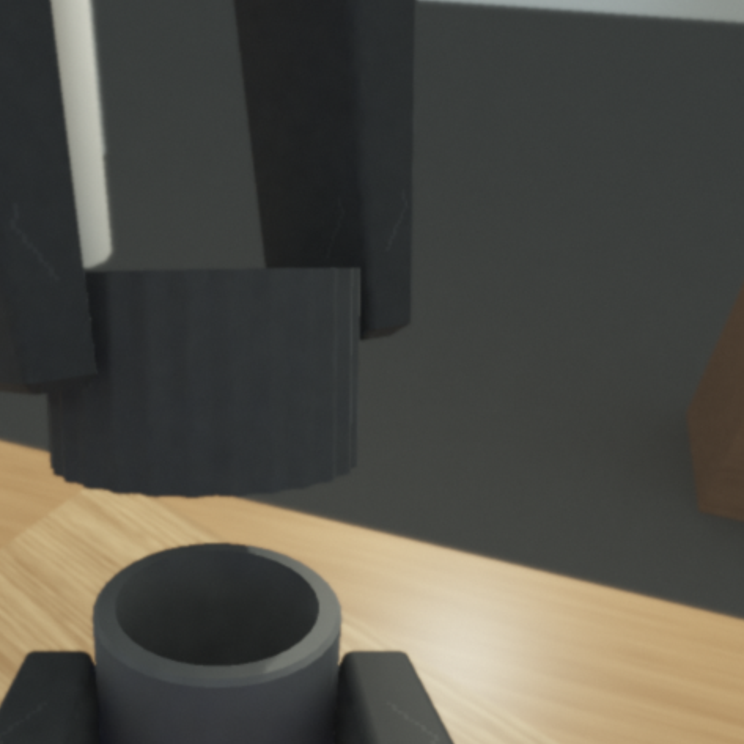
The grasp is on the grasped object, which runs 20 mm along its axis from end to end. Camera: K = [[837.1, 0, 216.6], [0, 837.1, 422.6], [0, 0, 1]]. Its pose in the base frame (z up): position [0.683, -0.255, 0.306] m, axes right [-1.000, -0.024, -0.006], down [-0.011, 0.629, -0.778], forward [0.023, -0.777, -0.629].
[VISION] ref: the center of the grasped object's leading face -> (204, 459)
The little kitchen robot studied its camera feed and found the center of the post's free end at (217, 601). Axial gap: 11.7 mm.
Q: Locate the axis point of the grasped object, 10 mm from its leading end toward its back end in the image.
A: (202, 365)
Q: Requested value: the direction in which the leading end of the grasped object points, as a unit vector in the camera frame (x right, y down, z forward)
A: [0.02, 0.99, 0.17]
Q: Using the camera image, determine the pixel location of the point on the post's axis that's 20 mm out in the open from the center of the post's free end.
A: (217, 417)
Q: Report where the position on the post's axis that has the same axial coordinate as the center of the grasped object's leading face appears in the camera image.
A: (217, 498)
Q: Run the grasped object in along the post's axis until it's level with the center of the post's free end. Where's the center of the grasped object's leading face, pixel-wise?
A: (205, 555)
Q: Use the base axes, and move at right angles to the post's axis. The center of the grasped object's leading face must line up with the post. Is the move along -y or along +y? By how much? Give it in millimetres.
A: 8.7 mm +y
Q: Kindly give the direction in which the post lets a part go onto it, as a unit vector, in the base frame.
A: [0.00, 0.30, -0.95]
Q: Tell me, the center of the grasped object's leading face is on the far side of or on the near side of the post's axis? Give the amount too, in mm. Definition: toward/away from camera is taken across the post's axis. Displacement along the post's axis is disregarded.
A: 9.2 mm to the far side
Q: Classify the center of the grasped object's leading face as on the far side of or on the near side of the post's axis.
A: far side
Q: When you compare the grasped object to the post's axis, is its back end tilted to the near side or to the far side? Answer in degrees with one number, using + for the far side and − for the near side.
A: 12
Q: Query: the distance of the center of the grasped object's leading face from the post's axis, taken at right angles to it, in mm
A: 9.3
